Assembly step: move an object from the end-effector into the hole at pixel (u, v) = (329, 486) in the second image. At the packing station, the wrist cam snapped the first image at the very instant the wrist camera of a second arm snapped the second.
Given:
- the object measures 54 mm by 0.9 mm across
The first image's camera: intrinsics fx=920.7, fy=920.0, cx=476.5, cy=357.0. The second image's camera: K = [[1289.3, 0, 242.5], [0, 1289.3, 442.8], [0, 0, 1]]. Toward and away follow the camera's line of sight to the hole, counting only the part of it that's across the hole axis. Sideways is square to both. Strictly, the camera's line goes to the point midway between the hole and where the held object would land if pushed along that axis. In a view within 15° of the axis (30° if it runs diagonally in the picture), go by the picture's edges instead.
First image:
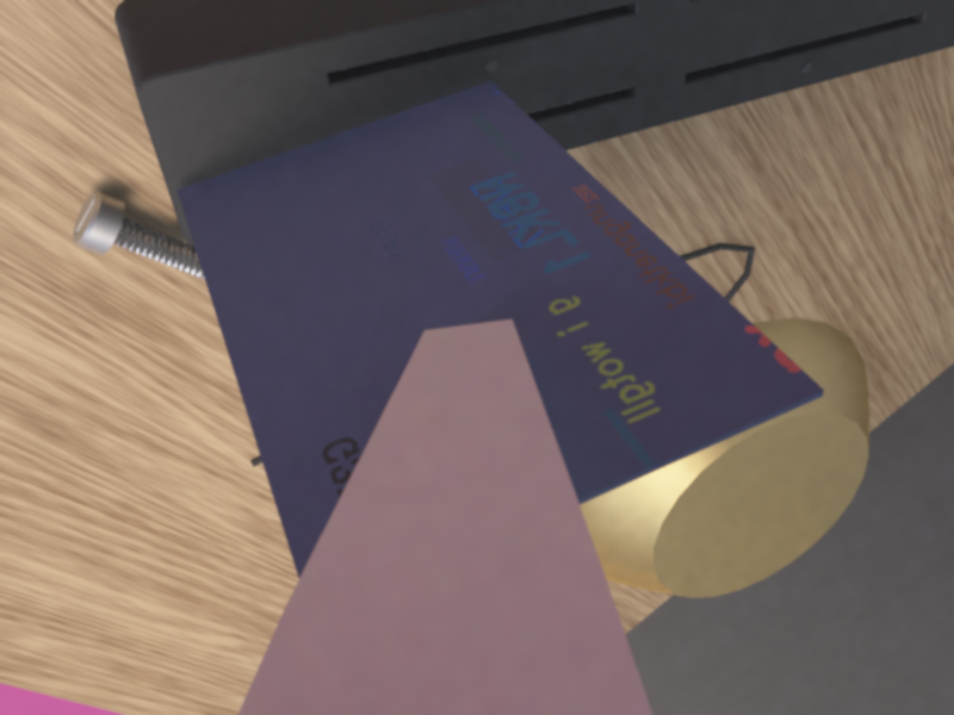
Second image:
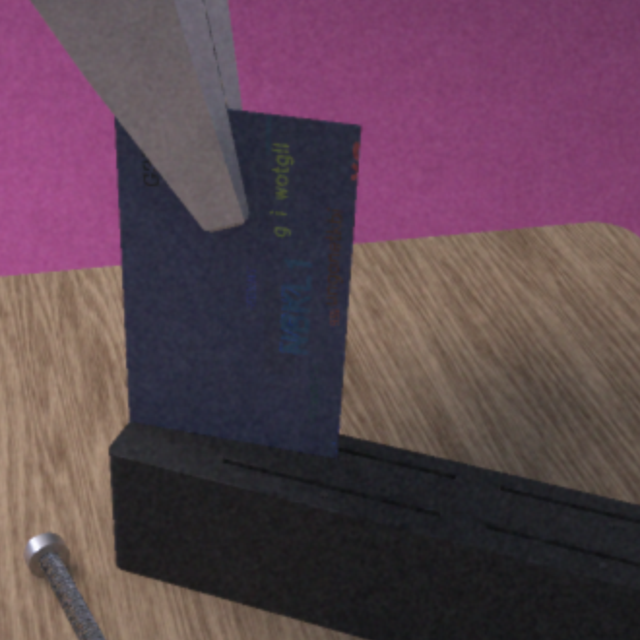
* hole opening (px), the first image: [495, 127]
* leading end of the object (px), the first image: [339, 135]
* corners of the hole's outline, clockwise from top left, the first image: [348, 160], [630, 88], [630, 97], [350, 169]
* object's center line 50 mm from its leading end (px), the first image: [448, 299]
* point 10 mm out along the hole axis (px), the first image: [519, 151]
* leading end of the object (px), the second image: [231, 439]
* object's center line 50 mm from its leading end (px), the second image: [233, 261]
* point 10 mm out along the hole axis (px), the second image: [331, 452]
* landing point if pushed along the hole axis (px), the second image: [231, 444]
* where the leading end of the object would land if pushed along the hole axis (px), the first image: [336, 131]
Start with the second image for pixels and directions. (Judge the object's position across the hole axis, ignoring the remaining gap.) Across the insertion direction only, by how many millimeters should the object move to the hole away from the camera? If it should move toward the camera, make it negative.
-15 mm
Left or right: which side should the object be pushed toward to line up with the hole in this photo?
right
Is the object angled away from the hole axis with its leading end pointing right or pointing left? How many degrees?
0.0 degrees
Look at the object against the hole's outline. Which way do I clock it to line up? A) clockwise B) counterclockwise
A
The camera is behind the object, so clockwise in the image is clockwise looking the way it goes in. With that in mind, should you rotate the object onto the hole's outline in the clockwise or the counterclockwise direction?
Rotate it in the clockwise direction.
